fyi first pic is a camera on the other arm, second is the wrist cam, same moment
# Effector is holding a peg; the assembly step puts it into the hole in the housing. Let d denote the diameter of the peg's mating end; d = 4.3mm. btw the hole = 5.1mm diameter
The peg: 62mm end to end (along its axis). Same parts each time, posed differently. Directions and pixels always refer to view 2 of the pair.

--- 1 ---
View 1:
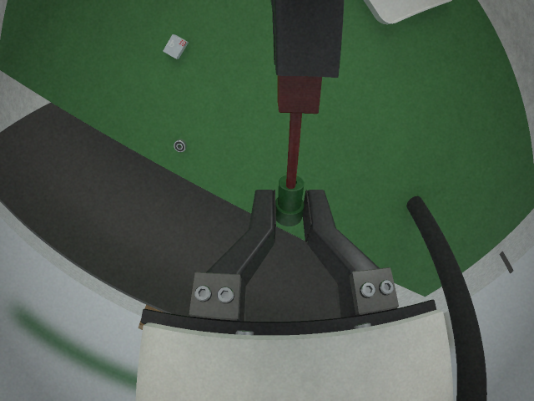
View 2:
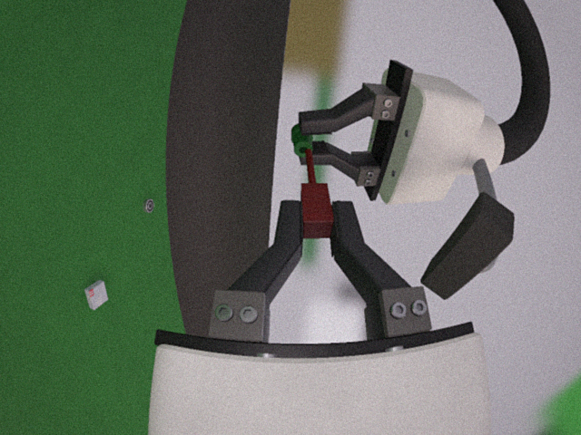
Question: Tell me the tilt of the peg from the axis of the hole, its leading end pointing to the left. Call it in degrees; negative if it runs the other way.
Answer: 0.0
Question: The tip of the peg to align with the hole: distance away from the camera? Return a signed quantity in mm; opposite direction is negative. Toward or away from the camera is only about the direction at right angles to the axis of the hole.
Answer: -1.1

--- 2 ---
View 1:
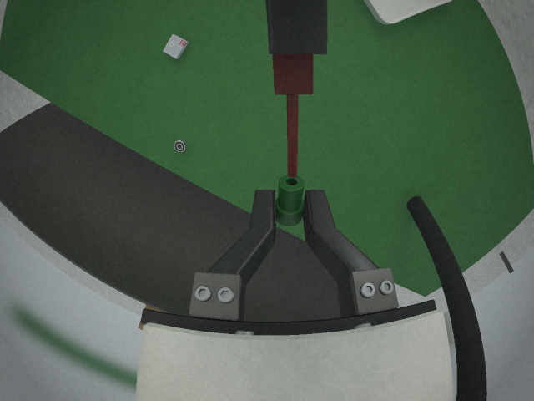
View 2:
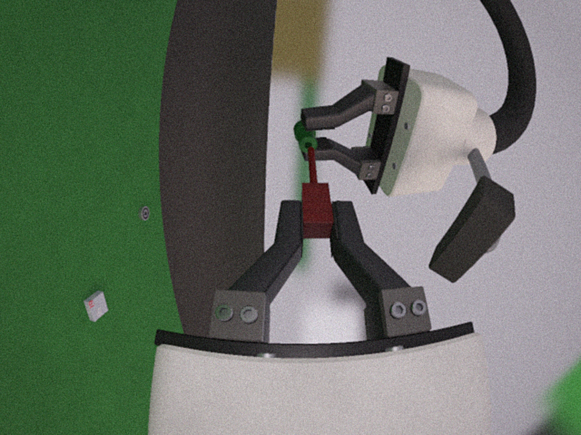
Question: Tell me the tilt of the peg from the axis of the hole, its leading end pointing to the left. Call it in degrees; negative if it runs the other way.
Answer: -5.8
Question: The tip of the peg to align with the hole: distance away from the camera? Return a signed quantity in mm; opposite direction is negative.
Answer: -0.4

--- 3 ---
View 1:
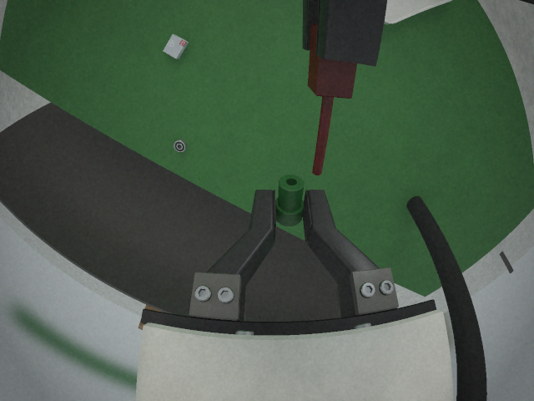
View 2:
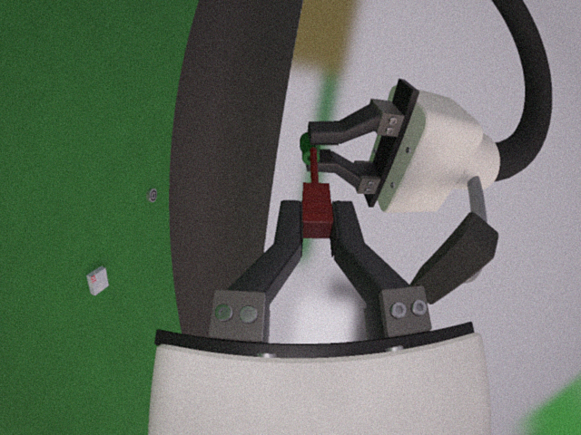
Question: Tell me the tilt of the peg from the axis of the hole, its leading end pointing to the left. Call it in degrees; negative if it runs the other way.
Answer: -0.7
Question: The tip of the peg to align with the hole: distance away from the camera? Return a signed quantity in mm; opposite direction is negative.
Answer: 11.0

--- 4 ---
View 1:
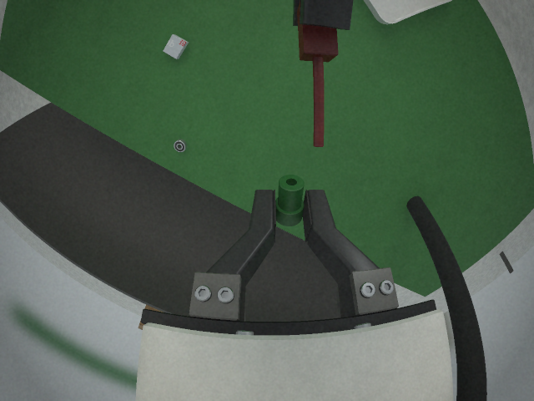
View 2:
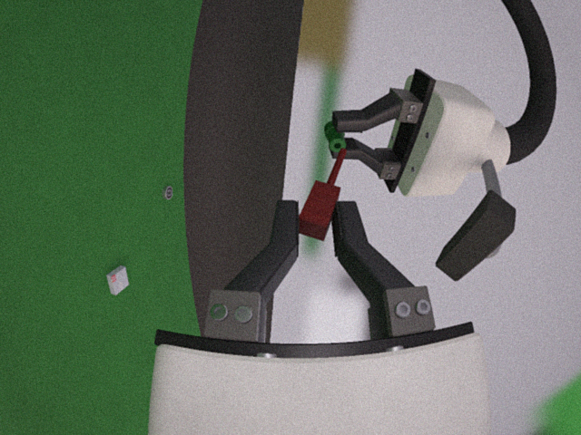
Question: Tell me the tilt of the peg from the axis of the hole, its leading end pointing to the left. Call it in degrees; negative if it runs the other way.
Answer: -20.5
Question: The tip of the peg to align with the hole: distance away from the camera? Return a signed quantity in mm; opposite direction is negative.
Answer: 9.7

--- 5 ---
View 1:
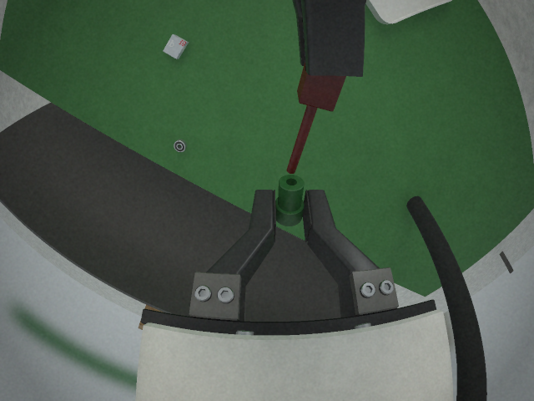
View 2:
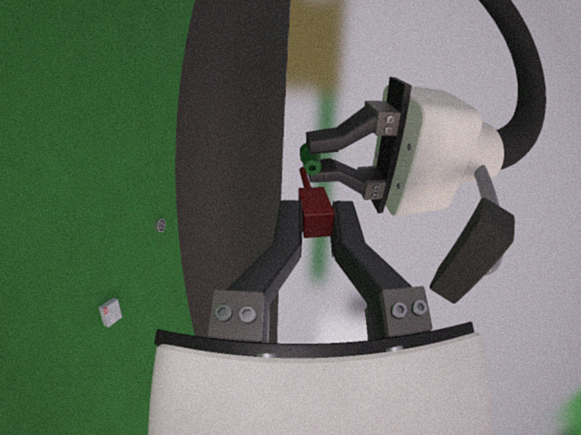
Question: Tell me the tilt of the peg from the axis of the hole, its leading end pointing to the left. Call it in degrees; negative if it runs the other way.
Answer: 5.0
